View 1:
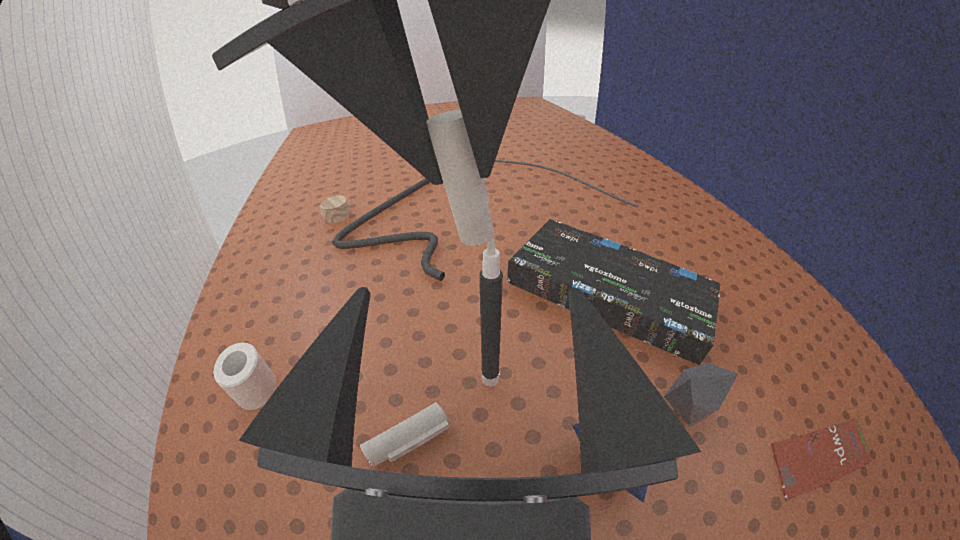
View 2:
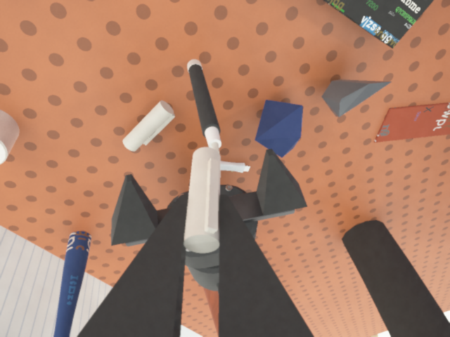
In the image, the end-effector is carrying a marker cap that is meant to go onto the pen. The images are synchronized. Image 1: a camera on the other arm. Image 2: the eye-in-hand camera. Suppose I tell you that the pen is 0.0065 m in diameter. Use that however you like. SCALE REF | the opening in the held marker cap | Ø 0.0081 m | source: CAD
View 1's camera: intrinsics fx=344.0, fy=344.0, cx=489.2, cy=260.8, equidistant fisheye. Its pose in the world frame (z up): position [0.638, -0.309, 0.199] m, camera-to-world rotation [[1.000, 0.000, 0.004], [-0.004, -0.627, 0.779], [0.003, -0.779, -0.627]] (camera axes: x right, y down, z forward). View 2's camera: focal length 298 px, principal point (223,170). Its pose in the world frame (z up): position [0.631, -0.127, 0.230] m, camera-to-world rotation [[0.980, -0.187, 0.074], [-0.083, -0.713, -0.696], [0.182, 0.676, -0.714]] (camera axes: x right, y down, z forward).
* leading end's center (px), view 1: (477,235)
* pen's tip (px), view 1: (491,238)
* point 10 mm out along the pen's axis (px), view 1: (491,213)
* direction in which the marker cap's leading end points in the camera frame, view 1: [0.18, 0.74, 0.64]
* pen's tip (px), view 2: (217,153)
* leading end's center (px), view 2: (206,156)
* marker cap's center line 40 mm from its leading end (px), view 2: (201,238)
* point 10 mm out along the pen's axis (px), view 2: (221,168)
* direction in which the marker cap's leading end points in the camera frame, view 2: [0.00, -0.72, 0.69]
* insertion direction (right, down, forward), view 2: [-0.18, -0.68, 0.71]
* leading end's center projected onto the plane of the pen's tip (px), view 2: (206,155)
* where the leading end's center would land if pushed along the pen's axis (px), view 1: (477,238)
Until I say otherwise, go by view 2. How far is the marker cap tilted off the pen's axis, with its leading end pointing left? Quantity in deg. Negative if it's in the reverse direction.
-11
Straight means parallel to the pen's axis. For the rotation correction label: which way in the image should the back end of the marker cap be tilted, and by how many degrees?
Right, 11°
